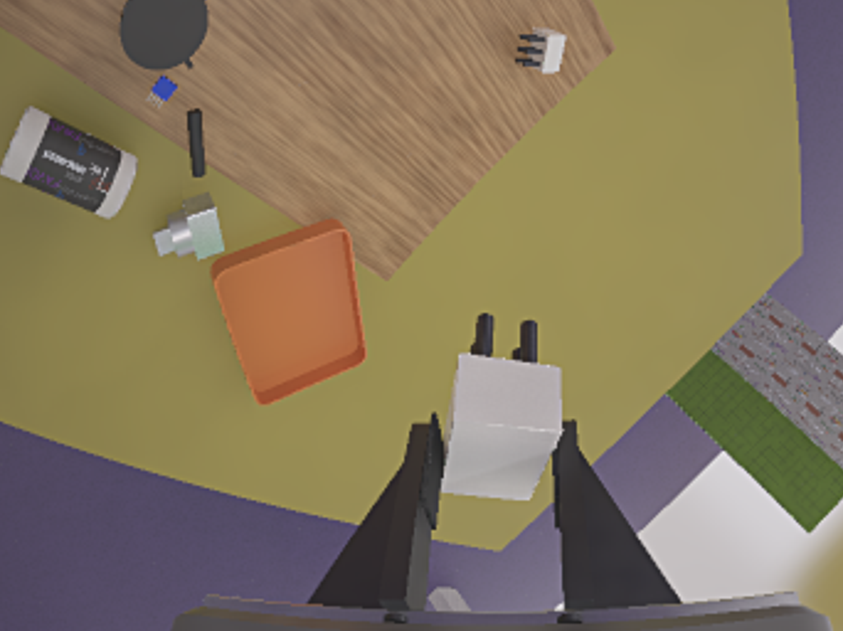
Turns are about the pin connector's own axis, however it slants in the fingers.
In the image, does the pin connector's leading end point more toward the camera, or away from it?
Away
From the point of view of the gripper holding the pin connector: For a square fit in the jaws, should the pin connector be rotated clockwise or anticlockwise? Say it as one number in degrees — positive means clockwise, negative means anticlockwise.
-15
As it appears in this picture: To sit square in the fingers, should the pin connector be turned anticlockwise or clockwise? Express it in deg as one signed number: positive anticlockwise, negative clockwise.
15
